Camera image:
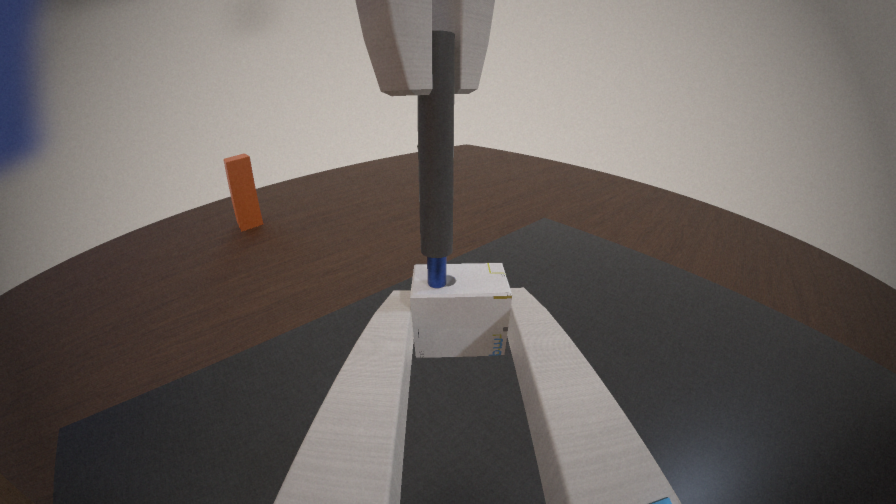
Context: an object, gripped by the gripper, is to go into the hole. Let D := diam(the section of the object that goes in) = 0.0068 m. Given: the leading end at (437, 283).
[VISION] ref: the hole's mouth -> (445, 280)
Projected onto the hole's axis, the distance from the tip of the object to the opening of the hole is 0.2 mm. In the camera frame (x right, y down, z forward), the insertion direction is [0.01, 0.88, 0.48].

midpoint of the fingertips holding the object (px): (431, 94)
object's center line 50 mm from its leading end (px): (435, 142)
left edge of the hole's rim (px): (434, 280)
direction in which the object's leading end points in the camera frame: [-0.01, 0.89, 0.45]
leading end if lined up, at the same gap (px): (445, 279)
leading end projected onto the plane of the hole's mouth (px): (437, 284)
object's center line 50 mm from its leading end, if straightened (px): (433, 142)
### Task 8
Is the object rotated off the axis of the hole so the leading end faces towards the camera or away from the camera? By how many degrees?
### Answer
towards, 1°
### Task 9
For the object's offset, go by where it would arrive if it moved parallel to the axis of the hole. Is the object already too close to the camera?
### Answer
Yes
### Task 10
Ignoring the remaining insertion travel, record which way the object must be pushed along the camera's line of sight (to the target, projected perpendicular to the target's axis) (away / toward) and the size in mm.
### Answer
Away, 2 mm
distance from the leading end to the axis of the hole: 4 mm
